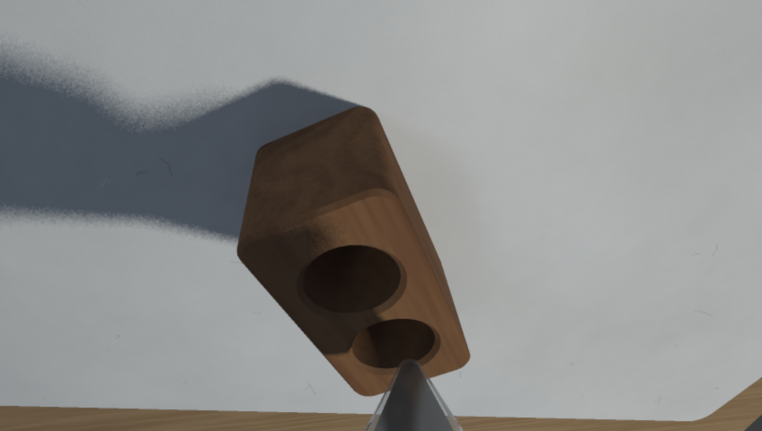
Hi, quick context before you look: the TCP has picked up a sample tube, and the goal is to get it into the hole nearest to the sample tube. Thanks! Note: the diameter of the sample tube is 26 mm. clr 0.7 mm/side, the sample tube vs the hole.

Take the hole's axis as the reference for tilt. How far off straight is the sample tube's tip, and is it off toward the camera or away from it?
9°, away from the camera
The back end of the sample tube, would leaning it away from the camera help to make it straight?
Yes
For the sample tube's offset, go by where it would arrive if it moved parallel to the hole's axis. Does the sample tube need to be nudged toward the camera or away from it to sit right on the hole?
Away from it
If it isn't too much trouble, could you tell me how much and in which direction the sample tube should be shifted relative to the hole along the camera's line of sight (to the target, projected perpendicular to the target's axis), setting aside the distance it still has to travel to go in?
3.6 mm away from the camera
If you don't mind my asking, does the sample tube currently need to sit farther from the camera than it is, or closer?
farther
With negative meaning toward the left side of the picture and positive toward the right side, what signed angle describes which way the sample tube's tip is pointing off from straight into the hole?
+6°
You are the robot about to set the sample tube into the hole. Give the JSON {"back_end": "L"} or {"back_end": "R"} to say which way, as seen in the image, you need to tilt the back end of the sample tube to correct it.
{"back_end": "R"}
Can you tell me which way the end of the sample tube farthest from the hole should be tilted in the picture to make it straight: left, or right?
Right
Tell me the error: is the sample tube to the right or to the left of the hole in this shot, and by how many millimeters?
To the right, 3.8 millimeters
